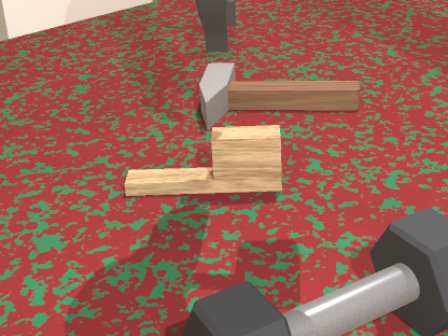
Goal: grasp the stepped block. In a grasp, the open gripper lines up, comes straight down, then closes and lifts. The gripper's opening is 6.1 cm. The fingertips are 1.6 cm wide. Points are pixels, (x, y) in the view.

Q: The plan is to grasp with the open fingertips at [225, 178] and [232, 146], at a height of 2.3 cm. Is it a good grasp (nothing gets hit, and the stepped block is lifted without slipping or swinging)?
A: Yes.
